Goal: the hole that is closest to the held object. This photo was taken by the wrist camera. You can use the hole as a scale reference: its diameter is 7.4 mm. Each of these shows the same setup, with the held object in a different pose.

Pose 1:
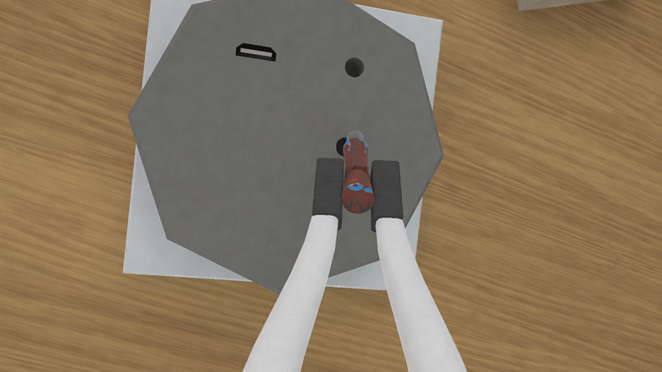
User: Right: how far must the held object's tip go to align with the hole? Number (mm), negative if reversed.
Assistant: -2.0

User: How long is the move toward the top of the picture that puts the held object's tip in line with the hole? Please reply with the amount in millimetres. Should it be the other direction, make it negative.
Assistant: -2.7

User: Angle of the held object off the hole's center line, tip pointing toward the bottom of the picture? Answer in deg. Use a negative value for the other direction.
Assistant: -22

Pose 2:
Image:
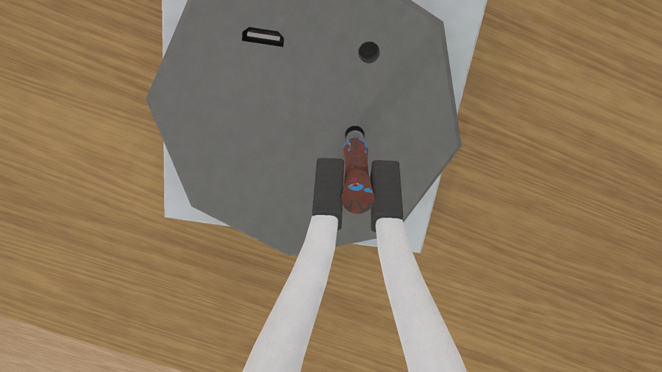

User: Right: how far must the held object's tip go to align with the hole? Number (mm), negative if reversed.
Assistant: 0.0

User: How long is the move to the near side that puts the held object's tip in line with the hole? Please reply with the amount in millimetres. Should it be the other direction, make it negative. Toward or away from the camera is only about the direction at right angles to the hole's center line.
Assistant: 0.0

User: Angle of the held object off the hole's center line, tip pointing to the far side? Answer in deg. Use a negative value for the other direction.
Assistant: 0

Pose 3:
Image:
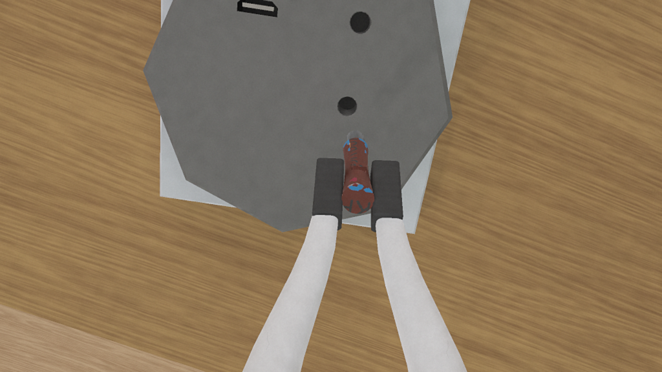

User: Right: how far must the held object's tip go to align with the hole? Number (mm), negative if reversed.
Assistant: -3.0

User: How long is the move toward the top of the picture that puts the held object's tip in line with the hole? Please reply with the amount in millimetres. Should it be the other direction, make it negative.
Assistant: 9.7

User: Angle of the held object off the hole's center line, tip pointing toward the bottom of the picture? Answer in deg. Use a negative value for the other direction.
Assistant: -3

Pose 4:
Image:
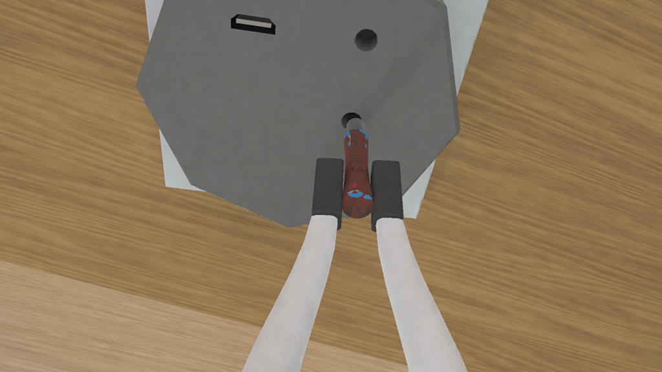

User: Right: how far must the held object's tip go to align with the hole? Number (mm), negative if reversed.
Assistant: -1.5

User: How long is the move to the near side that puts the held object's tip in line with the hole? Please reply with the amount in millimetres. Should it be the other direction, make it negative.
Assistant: 0.2

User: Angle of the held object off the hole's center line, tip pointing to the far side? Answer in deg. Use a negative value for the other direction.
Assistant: 5

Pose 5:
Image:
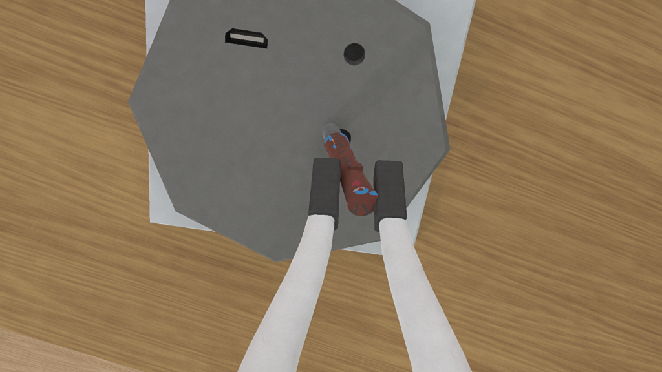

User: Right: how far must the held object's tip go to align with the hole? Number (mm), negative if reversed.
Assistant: 4.1

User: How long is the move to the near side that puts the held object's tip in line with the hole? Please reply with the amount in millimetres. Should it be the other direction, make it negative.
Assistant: -2.8

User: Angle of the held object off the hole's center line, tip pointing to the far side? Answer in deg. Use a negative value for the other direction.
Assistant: -5
